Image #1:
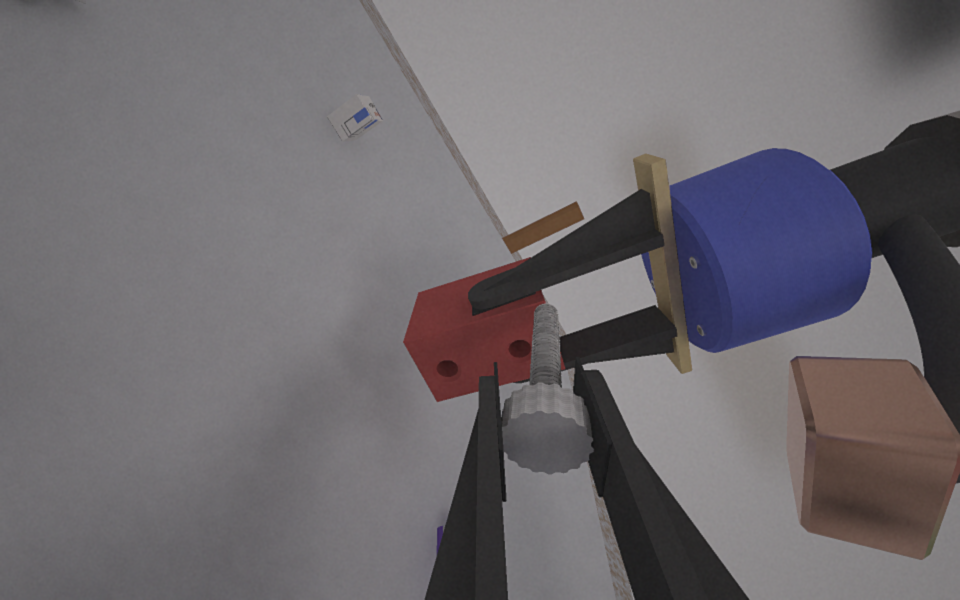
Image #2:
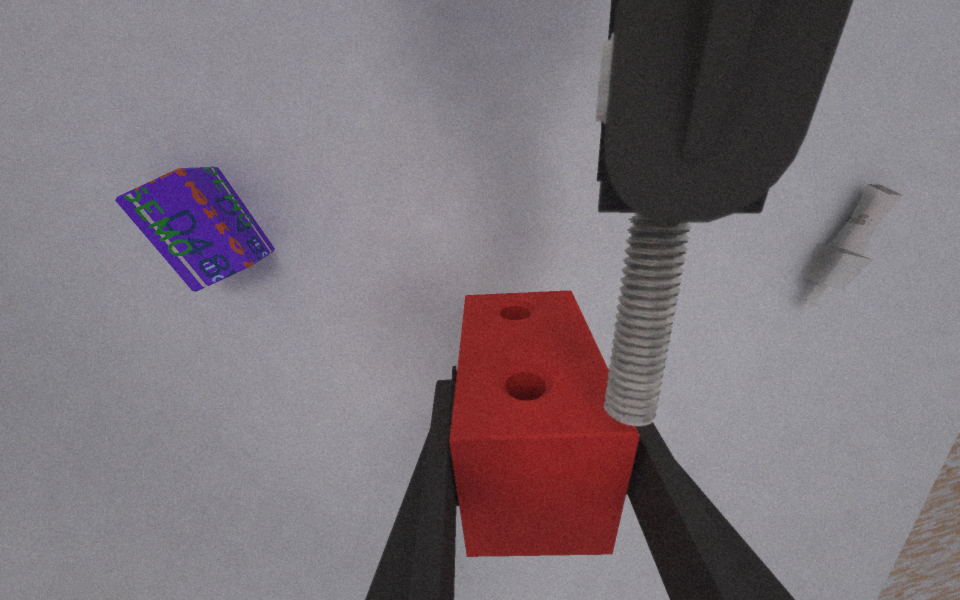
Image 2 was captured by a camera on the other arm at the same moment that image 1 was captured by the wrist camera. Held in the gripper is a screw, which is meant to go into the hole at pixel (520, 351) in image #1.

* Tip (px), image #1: (546, 313)
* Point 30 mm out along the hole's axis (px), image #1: (528, 400)
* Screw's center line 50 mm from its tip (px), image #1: (545, 404)
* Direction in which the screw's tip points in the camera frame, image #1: [0.17, -0.49, 0.85]
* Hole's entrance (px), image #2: (525, 380)
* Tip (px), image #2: (628, 411)
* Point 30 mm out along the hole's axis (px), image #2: (525, 272)
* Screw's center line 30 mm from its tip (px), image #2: (652, 268)
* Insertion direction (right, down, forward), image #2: [0.06, 0.88, 0.48]
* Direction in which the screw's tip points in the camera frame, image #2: [0.00, 0.94, 0.33]
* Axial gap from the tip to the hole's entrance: 5.2 mm
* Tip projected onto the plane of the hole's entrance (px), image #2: (625, 429)
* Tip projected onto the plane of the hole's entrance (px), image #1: (544, 306)
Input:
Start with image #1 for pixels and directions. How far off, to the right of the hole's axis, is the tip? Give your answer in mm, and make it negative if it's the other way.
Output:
14.5
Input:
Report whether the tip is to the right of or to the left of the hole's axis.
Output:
Right
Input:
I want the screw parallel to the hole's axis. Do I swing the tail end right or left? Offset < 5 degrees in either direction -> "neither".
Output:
Right
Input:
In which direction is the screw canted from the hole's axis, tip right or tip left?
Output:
Right
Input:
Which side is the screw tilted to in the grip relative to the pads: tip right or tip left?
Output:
Right
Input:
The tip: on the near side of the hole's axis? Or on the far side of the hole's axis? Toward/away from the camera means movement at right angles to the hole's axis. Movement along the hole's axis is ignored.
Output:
Near side
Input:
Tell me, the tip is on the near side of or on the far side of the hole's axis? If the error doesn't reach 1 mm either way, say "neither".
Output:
Near side
